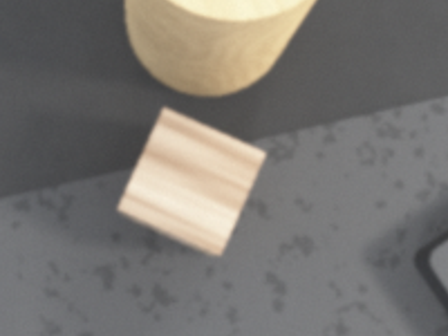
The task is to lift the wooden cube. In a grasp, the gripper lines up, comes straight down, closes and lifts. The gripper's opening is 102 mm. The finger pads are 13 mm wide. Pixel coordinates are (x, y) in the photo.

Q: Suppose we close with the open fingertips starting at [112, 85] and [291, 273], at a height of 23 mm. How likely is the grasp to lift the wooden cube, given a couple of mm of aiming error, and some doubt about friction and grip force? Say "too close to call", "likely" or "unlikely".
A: likely
